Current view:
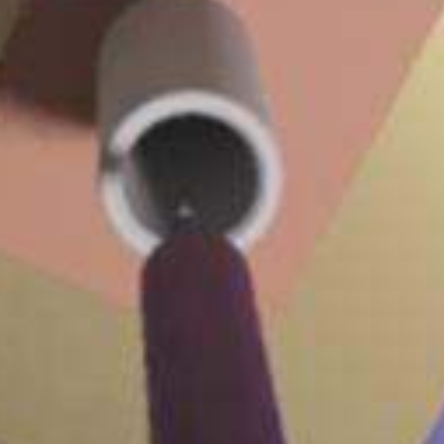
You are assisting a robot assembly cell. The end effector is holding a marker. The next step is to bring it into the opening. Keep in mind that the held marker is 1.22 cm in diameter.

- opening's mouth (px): [190, 182]
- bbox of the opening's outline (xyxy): [121, 114, 258, 247]
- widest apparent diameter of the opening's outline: 138 px
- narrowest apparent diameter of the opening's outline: 132 px
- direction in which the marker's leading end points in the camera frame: [-0.04, -0.47, 0.88]
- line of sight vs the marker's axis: 16.8 deg
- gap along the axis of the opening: 10.8 mm
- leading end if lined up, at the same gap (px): [193, 214]
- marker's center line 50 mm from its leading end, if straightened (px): [203, 393]
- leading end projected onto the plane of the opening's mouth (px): [182, 180]

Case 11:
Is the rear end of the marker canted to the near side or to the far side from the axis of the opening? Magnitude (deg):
near side, 4.0 deg

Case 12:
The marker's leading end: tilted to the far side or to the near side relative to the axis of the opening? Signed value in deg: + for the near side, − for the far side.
-4.0

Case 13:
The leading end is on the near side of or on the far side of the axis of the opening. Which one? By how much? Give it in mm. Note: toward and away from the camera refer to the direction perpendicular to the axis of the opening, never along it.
near side, 0.3 mm
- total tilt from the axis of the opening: 4.0 deg
